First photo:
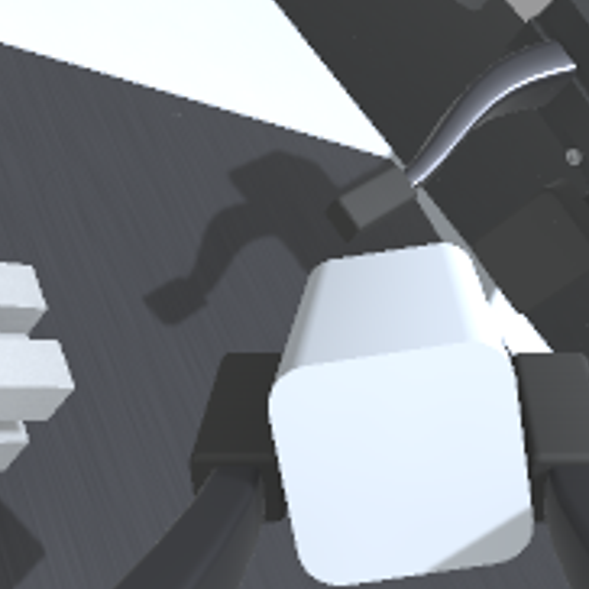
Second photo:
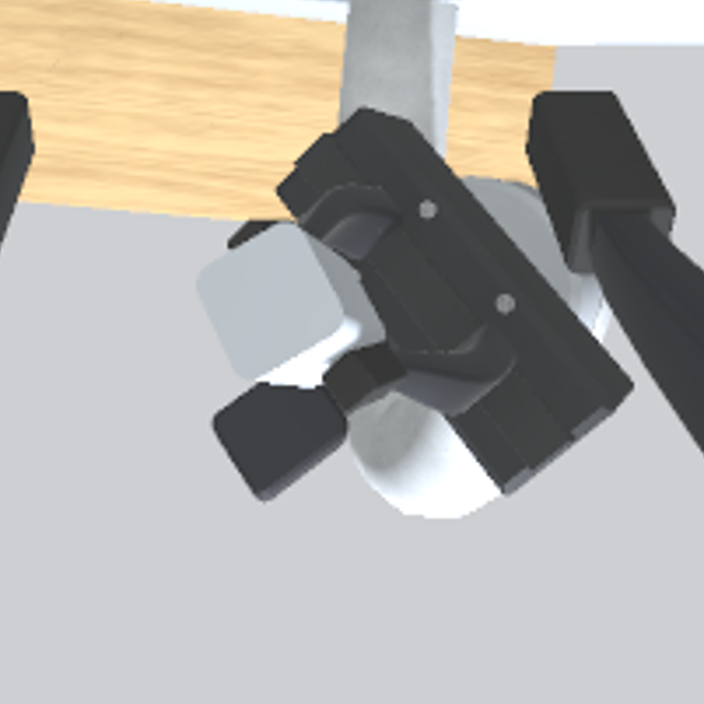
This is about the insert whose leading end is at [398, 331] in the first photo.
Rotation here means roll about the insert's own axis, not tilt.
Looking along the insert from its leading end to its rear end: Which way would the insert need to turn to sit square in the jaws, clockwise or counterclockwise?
counterclockwise
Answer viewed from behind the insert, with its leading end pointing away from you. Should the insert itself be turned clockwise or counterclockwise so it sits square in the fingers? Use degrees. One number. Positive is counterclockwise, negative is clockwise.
-9
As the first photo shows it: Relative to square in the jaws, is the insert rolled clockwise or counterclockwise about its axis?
counterclockwise
